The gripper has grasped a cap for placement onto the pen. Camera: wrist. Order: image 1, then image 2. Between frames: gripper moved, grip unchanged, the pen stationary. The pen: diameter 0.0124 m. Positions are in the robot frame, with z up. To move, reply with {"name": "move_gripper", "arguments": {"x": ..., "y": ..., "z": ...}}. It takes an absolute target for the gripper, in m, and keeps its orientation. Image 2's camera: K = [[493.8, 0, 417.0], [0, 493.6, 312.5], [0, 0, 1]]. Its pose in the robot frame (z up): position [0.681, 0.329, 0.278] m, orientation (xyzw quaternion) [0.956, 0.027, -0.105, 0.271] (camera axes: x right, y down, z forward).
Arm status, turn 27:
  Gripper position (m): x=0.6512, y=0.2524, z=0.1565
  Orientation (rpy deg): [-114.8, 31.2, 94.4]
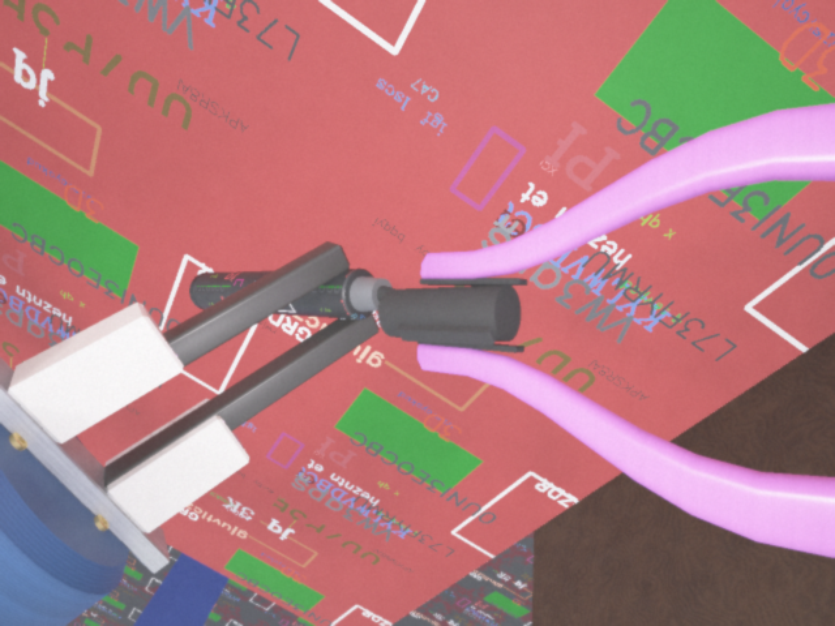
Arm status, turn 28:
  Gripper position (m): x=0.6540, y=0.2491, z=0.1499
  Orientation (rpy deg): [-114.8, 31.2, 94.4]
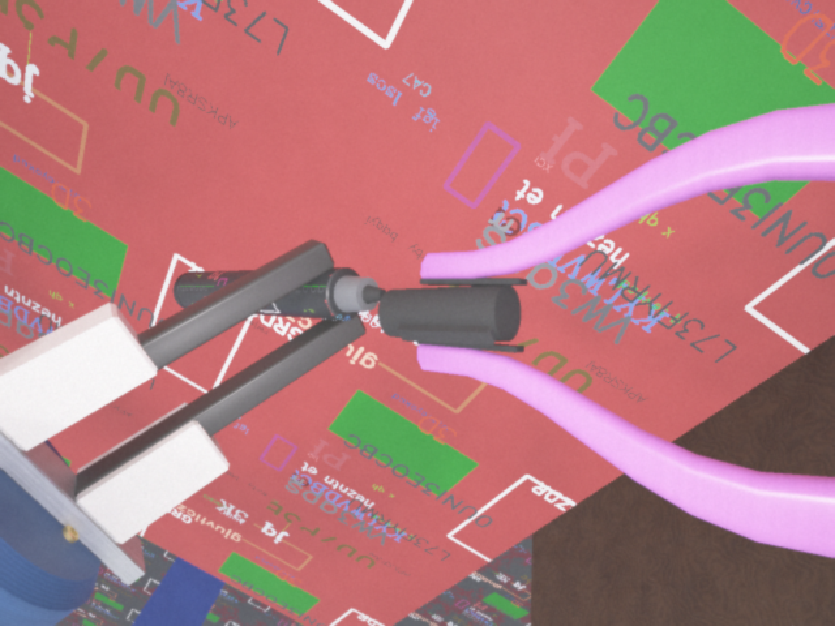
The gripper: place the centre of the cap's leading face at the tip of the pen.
{"name": "move_gripper", "arguments": {"x": 0.6510, "y": 0.2561, "z": 0.1505}}
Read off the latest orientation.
[-114.8, 31.2, 94.4]
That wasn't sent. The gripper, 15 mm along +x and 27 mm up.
{"name": "move_gripper", "arguments": {"x": 0.6690, "y": 0.2491, "z": 0.1769}}
